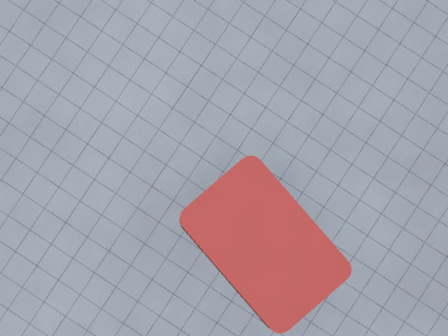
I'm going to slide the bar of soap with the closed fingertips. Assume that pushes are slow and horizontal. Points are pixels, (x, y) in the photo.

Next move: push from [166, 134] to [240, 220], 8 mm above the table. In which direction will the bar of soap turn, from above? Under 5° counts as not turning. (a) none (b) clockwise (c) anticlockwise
a
